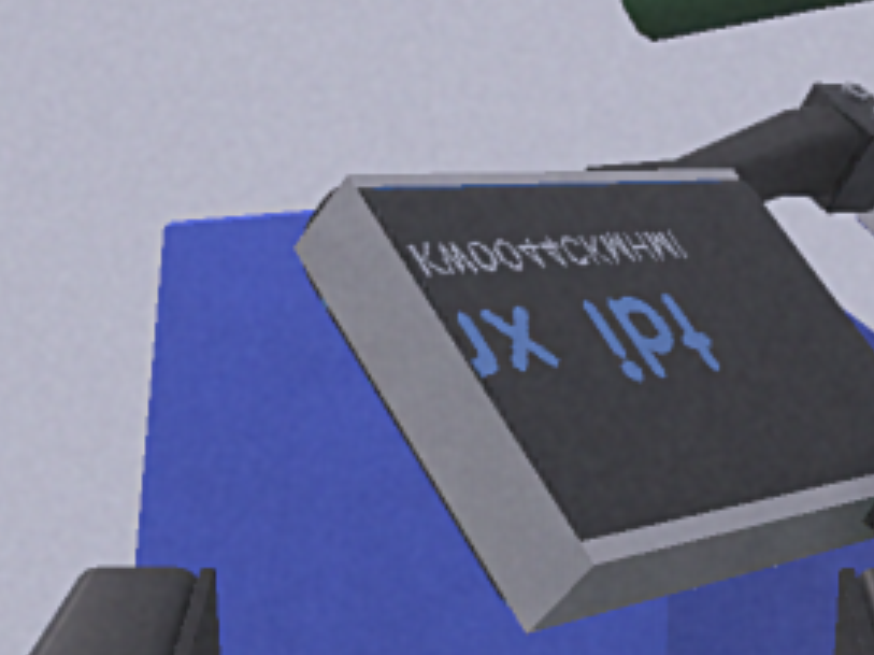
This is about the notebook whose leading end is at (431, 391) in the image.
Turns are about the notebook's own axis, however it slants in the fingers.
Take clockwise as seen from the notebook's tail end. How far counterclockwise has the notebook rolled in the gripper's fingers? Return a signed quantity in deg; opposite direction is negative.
12
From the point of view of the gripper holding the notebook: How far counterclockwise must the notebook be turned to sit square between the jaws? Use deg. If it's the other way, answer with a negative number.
-12
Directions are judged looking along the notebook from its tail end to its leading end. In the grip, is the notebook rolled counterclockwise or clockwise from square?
Counterclockwise
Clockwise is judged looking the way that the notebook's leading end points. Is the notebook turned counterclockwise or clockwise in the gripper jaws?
Counterclockwise
